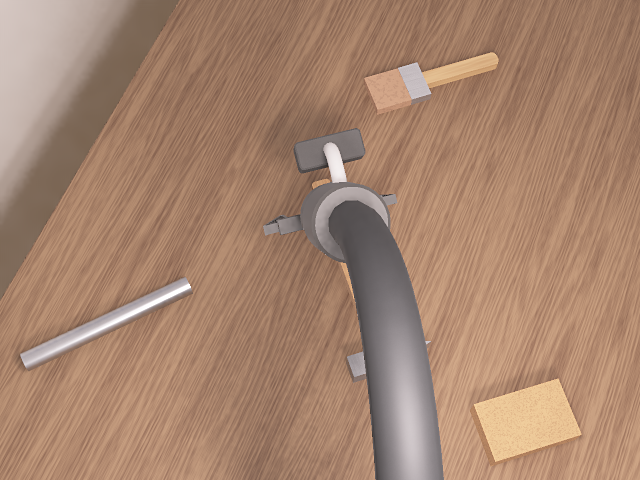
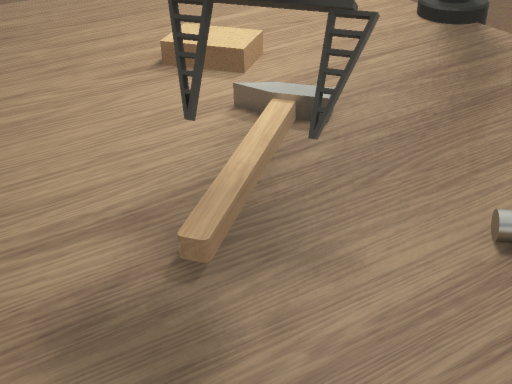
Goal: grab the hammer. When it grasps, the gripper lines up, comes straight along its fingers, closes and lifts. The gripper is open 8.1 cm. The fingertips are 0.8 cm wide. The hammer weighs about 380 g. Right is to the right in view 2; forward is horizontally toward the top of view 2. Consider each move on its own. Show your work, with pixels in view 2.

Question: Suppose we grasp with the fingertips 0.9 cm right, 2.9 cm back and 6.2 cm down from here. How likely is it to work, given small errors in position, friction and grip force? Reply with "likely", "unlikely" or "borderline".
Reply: Open fingertips: (208, 222) and (324, 246)
Their height above the table: 0.6 cm
Way in: a finger hits the hammer at (214, 198).
Answer: unlikely

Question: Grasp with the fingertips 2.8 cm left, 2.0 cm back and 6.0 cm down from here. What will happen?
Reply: Open fingertips: (156, 213) and (266, 235)
Their height above the table: 0.8 cm
Way in: clear.
The fingers overlap it by 1.4 cm from their tips.
Width at the pads: 2.1 cm
Once gripped, the pads press on it head-on.
Weight: about 380 g
Center of mass: (285, 108)
That's more twist than the pads can resist.
Answer: It swings in the fingers, since they grip too far from its center of mass.

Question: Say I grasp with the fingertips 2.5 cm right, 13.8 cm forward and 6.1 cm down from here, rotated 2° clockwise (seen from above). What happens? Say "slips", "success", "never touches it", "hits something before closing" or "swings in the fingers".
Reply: Open fingertips: (238, 112) and (324, 126)
Their height above the table: 0.7 cm
Way in: clear.
The fingers overlap it by 1.5 cm from their tips.
Width at the pads: 2.2 cm
Once gripped, the pads press on it about 5° from head-on.
Weight: about 380 g
Center of mass: (285, 108)
The pads can hold that.
Answer: success
